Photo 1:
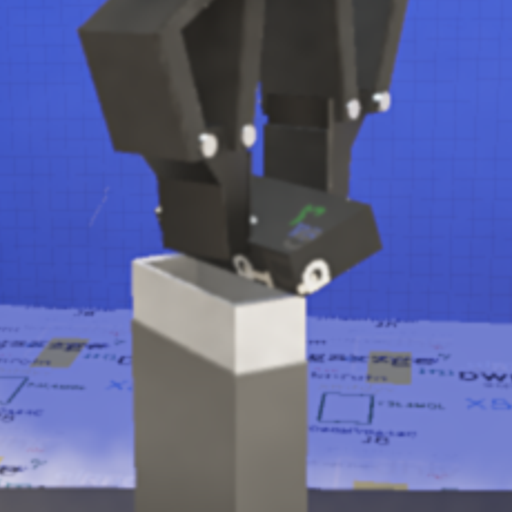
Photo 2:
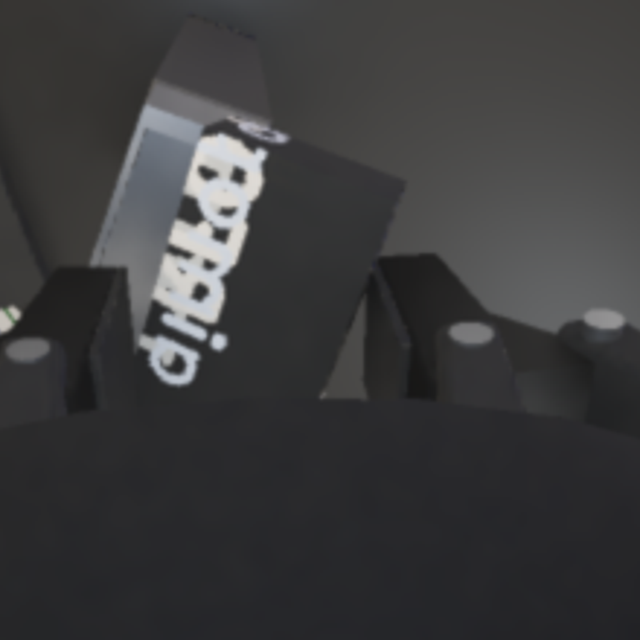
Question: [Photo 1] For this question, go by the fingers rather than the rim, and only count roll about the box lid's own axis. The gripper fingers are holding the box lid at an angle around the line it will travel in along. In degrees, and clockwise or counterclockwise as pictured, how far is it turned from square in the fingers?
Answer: 20 degrees, clockwise
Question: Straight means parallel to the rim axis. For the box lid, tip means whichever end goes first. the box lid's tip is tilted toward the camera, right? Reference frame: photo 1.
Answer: no
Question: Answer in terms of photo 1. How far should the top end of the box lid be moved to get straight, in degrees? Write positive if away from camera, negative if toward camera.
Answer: +12°
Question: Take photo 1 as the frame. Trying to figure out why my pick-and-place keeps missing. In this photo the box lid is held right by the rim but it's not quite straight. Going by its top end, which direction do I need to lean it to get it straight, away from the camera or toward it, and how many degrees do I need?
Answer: Away from the camera, 12°
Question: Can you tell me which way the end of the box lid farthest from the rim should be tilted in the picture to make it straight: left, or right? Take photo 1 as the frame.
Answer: Right
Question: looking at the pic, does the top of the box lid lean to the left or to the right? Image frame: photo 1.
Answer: left
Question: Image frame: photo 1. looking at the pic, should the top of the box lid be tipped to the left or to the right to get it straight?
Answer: right
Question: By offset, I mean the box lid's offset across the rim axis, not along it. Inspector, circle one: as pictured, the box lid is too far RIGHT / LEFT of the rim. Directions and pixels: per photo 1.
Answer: Right
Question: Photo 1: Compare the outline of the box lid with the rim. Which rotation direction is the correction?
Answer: Clockwise
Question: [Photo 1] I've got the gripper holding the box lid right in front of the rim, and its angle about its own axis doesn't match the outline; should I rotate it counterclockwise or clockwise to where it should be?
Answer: Rotate it 4° clockwise.
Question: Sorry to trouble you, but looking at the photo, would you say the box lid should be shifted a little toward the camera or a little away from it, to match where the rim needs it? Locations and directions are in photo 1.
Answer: toward
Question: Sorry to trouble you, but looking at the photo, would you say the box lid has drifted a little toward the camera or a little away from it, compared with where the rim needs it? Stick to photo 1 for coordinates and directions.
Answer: away
